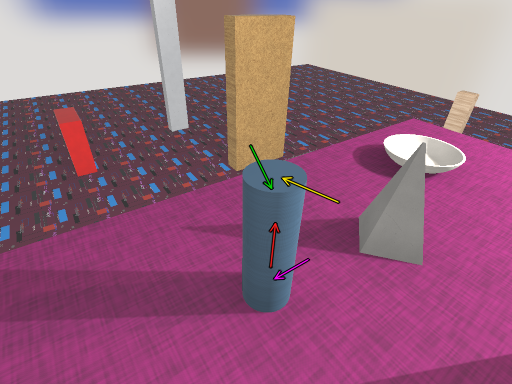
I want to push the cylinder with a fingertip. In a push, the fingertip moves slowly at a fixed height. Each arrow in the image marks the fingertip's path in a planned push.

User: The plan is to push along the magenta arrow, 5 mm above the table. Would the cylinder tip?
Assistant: No
